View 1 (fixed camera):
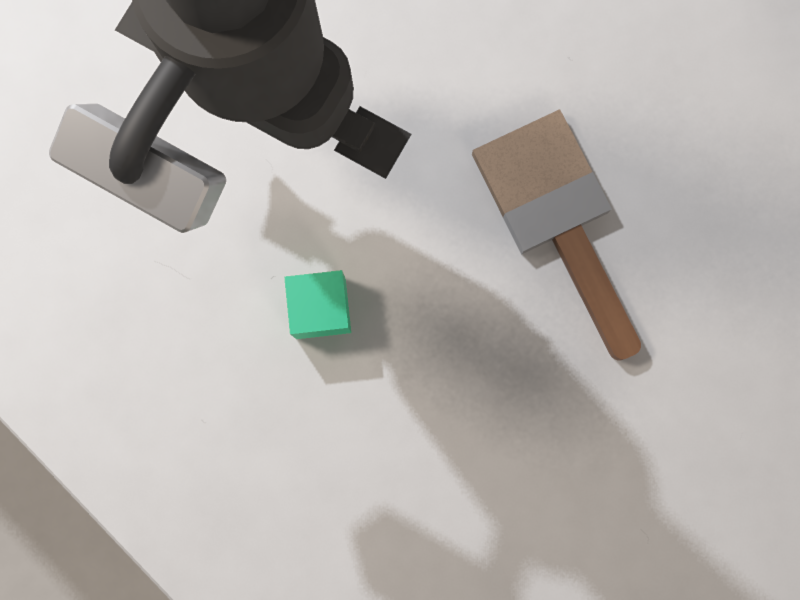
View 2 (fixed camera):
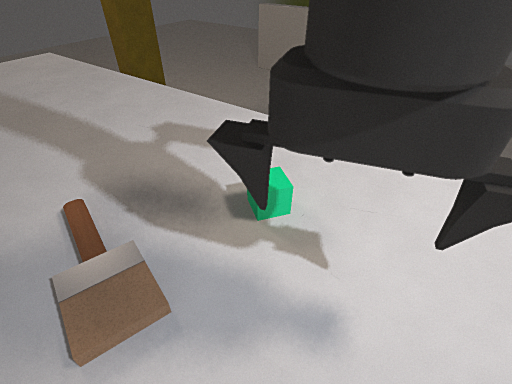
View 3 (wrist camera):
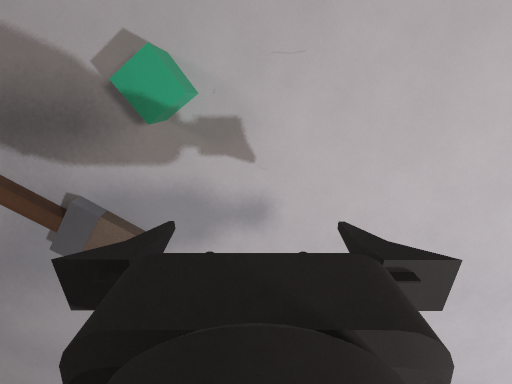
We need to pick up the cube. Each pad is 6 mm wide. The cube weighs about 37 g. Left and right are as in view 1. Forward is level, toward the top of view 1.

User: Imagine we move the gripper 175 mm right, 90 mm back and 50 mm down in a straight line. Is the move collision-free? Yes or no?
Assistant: Yes
